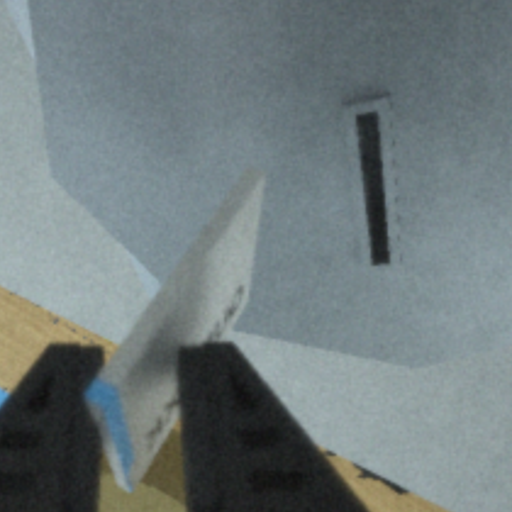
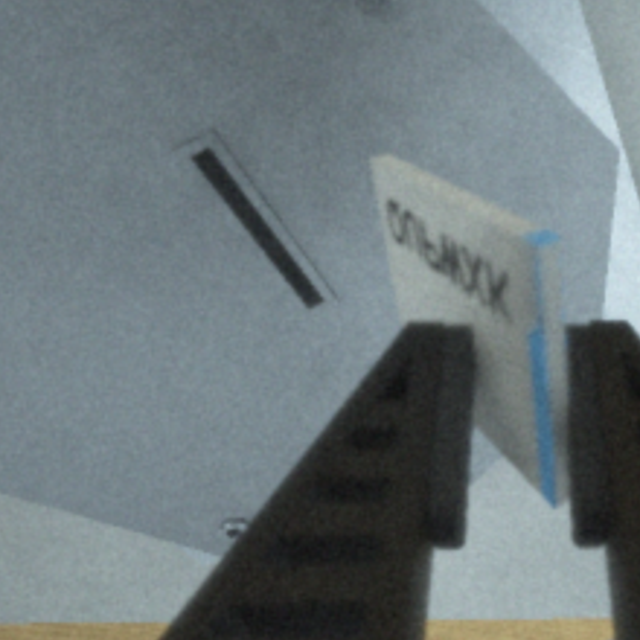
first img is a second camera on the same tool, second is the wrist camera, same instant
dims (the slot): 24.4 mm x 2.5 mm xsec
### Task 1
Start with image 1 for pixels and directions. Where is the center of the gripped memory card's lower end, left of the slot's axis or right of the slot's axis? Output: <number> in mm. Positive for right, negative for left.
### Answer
-15.2
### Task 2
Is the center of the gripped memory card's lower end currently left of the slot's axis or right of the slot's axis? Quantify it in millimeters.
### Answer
Left, 15.2 mm
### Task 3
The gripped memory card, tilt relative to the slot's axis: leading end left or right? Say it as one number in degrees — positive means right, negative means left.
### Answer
17
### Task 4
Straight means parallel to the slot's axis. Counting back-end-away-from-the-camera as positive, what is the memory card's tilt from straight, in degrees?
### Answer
6 degrees
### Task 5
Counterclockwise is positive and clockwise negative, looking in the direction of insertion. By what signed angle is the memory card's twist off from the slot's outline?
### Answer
-20°
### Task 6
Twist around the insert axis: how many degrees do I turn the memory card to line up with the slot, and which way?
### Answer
20°, counterclockwise
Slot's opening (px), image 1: (374,197)
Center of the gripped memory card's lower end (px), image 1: (248,242)
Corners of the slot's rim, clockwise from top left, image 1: (355,115), (378,110), (390,264), (372,265)
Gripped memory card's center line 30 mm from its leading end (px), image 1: (122,437)
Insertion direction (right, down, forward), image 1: [0.26, -0.74, 0.63]
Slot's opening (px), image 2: (263,235)
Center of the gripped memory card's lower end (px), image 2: (397,260)
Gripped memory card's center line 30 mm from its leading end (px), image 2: (543,376)
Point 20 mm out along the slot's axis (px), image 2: (255,327)
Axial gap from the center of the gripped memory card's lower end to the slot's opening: 12.4 mm
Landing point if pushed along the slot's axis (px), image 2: (385,213)
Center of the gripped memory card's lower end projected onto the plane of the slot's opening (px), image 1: (260,186)
